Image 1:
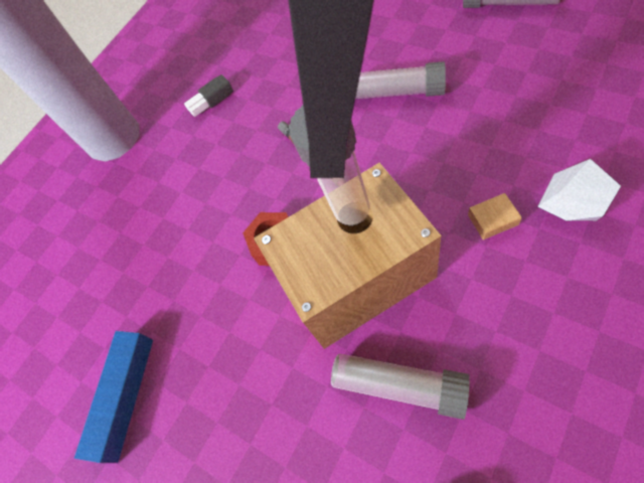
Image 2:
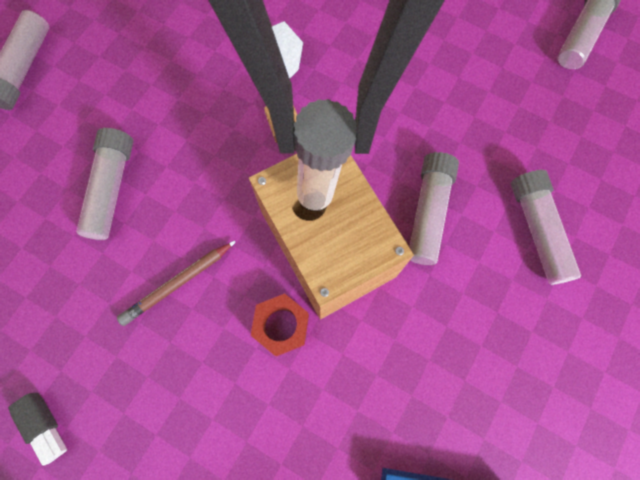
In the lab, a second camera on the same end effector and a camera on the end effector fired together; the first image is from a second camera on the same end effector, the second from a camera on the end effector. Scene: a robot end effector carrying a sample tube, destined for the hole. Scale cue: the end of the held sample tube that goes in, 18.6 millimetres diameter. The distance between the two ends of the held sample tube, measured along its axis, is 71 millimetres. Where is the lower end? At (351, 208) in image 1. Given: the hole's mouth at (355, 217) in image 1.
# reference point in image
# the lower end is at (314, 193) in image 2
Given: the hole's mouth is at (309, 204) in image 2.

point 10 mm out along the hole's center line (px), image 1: (352, 208)
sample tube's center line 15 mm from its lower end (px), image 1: (346, 194)
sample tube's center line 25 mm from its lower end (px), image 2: (317, 175)
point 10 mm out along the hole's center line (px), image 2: (308, 197)
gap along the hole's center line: 15.5 mm
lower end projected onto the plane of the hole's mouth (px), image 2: (315, 203)
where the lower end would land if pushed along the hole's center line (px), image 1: (355, 223)

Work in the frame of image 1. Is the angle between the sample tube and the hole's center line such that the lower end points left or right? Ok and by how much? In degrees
3° right

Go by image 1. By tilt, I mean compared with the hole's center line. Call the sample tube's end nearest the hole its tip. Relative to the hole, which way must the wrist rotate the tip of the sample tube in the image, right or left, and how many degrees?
Left, 3 degrees

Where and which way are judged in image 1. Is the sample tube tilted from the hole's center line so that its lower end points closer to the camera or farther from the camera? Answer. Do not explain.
farther

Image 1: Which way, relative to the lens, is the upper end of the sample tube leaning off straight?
Toward the lens

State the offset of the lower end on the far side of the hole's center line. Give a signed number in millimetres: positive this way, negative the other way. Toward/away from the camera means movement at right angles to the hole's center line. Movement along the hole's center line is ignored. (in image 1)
-3.2

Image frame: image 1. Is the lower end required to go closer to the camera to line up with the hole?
no

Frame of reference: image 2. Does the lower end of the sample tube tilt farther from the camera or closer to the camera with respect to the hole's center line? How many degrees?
3° farther

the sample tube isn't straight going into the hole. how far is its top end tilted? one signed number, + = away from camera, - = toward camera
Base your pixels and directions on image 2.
-3°
